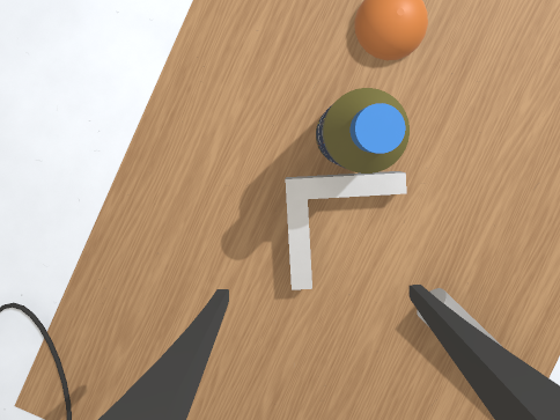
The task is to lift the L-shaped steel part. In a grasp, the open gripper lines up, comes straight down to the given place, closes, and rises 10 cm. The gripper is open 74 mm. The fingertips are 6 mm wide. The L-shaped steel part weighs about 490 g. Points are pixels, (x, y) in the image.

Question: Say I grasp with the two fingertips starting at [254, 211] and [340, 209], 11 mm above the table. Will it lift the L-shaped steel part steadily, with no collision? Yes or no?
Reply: Yes
